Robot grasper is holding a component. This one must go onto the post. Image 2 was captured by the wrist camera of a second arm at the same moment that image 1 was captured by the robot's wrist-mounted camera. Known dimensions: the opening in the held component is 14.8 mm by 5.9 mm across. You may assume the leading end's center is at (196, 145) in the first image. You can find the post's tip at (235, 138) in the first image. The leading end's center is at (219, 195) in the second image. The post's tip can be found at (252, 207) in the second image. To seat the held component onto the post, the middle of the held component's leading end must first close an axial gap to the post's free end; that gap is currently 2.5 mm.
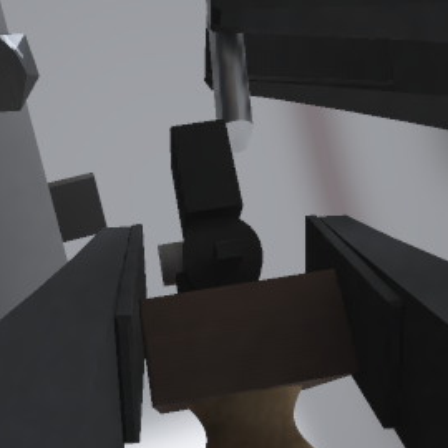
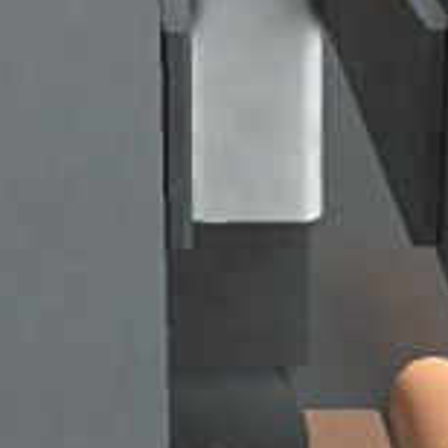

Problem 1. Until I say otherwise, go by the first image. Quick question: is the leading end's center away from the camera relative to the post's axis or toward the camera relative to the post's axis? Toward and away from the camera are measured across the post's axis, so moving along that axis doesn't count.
Toward

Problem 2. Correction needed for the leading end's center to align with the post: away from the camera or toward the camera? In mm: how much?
Away, 3.6 mm

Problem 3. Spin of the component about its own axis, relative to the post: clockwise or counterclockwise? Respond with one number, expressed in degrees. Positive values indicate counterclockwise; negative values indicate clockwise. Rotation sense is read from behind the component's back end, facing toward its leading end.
1

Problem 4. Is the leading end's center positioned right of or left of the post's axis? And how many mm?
Left, 7.4 mm

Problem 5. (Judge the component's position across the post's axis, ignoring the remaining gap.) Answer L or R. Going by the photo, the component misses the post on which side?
L

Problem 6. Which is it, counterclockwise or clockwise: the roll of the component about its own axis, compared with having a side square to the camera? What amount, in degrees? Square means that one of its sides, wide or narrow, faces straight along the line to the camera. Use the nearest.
Clockwise, 6 deg

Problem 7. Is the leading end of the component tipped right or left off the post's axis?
Left

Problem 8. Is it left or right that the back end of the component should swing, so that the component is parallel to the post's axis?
Left

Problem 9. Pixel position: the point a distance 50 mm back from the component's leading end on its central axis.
(250, 430)

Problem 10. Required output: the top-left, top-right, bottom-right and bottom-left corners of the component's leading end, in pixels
(169, 125), (225, 117), (219, 162), (170, 169)

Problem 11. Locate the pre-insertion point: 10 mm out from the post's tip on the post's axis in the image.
(240, 186)

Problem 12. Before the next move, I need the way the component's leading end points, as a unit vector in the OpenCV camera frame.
[-0.16, -0.92, 0.35]

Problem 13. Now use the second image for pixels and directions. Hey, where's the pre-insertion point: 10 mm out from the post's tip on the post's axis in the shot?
(252, 301)

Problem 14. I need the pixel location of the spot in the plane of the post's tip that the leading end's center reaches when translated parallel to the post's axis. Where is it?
(219, 173)

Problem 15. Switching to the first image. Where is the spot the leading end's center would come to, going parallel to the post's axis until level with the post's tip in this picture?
(195, 133)
